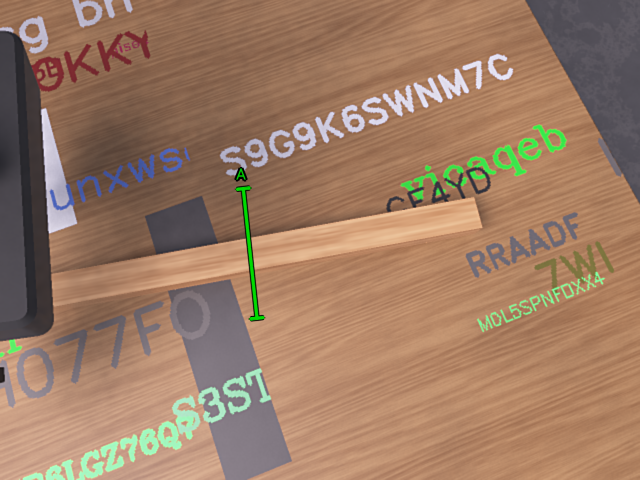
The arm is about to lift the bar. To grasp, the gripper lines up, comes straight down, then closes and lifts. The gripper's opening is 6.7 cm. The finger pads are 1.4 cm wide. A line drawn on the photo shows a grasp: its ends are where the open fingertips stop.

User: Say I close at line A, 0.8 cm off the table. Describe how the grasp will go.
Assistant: It's held firmly, and lifts cleanly.
